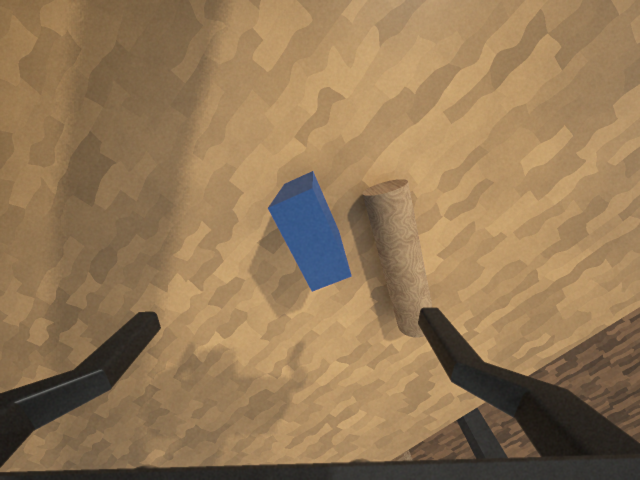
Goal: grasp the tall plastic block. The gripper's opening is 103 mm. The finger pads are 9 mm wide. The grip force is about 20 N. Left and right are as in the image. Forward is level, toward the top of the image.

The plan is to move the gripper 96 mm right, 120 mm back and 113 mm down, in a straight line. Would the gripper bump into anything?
No.

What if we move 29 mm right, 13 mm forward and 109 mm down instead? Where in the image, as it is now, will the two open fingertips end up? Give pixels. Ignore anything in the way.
[273, 214] and [403, 213]

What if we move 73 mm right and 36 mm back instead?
[341, 382] and [564, 377]
